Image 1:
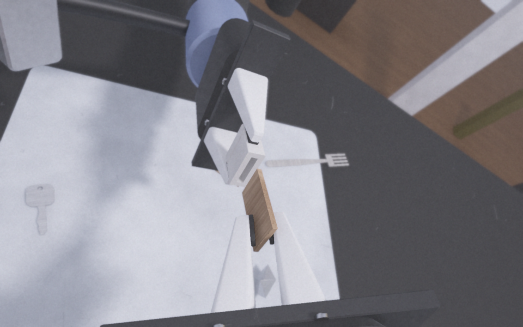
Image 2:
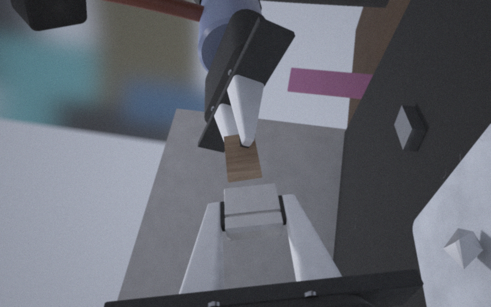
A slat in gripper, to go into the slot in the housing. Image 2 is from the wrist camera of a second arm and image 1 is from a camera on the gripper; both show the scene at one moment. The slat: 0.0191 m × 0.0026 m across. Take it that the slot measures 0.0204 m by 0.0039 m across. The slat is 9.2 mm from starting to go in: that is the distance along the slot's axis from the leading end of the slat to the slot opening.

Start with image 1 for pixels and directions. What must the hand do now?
Shift the slat 1.2 mm to the left and 1.8 mm further from the camera. Then push it straight in.
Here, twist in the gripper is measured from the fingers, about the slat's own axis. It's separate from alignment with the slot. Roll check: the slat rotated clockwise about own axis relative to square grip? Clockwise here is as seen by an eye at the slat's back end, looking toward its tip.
yes
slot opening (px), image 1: (246, 170)
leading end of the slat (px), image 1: (251, 181)
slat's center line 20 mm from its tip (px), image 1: (258, 211)
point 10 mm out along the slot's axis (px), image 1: (249, 184)
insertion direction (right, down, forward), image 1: [-0.18, -0.73, 0.66]
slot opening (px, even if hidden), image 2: (250, 192)
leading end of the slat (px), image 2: (245, 178)
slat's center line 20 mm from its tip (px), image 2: (241, 153)
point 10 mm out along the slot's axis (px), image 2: (248, 177)
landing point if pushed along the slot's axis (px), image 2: (246, 192)
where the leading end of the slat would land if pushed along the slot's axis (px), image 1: (248, 168)
